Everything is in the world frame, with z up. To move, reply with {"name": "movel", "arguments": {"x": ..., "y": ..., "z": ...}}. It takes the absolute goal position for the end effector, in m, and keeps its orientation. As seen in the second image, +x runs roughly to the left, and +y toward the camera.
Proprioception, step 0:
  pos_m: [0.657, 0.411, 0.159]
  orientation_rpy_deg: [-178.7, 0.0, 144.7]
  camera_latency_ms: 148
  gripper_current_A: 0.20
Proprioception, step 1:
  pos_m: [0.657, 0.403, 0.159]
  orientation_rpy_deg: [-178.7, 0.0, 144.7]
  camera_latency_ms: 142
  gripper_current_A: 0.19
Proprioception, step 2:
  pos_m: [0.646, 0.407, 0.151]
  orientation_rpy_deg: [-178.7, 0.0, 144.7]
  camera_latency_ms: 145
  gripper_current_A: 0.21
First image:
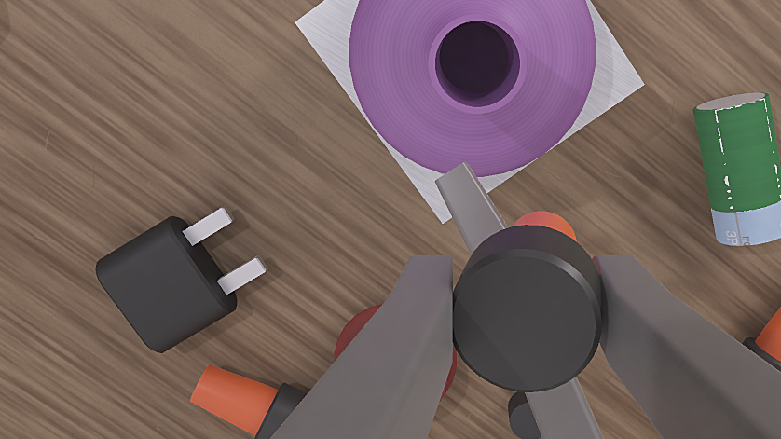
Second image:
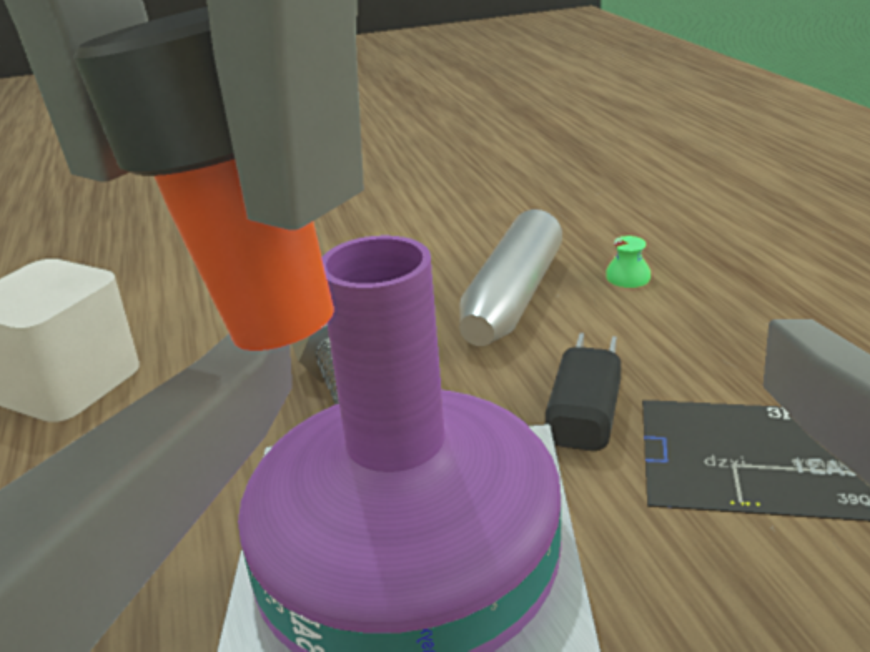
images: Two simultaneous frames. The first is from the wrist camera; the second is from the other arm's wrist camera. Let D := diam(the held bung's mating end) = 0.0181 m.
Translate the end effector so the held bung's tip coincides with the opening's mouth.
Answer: {"name": "movel", "arguments": {"x": 0.635, "y": 0.368, "z": 0.140}}
